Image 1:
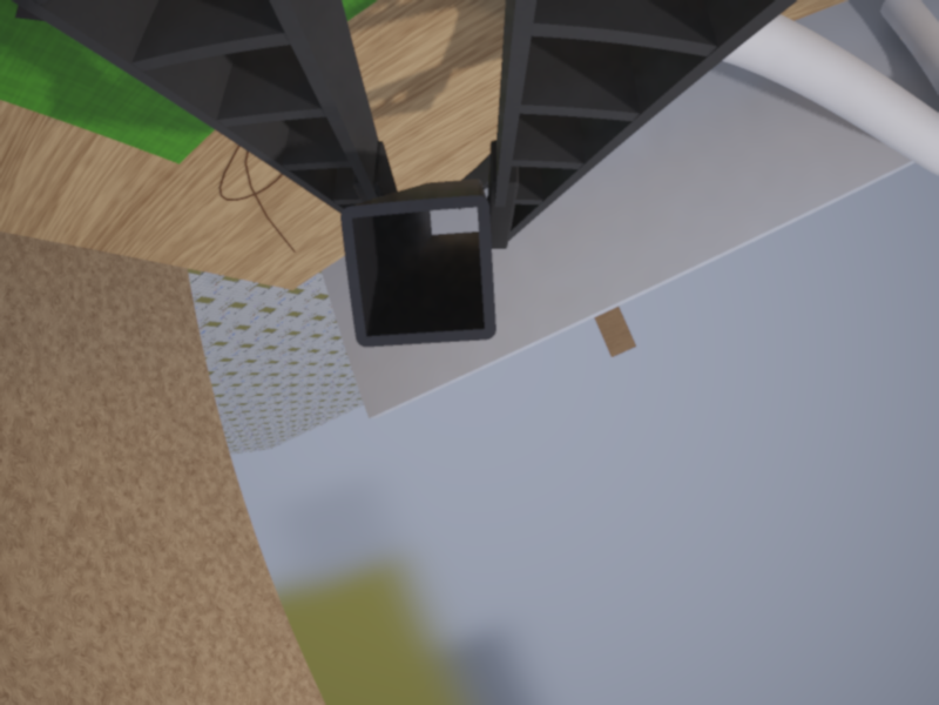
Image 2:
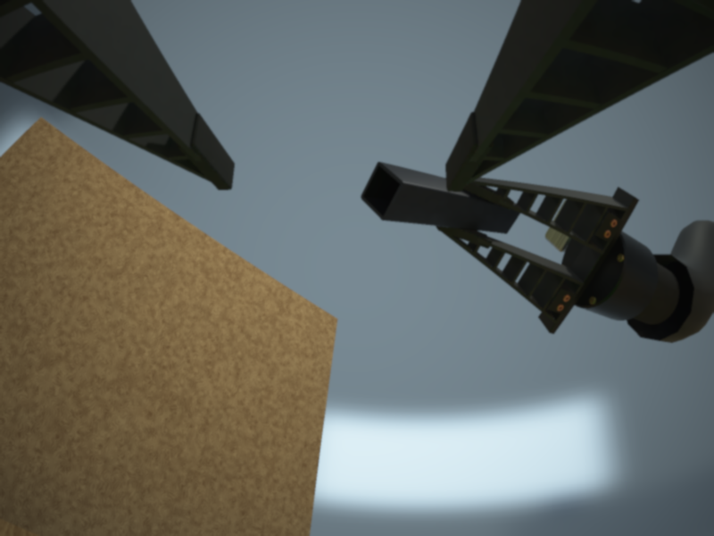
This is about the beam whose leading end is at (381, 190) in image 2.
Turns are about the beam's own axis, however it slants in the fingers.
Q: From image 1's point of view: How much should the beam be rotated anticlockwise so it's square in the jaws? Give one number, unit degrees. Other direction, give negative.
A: -5
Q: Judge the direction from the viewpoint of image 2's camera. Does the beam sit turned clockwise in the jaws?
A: Yes
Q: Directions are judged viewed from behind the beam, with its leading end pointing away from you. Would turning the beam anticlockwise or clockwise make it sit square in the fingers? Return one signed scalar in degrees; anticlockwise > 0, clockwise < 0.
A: -5
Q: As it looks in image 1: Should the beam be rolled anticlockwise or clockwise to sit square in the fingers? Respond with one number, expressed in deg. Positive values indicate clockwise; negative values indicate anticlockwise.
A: 5
